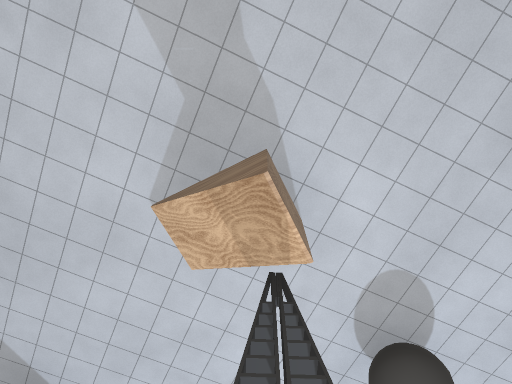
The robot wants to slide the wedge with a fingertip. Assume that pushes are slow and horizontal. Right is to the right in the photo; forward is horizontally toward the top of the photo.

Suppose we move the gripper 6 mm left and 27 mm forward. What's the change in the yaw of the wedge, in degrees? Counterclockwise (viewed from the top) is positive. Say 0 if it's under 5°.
6
